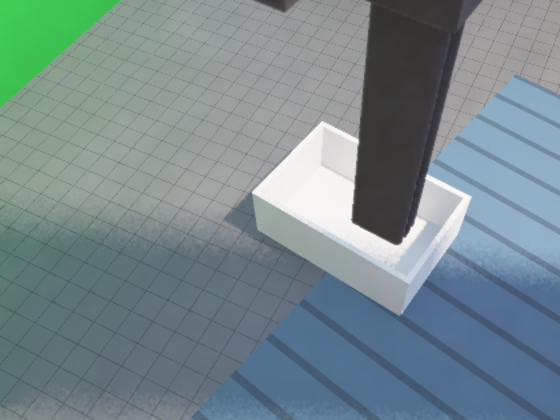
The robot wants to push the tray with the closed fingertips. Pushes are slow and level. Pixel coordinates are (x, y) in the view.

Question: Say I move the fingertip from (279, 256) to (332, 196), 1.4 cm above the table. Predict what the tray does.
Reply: It slides, and turns clockwise by about 30° (seen from above).
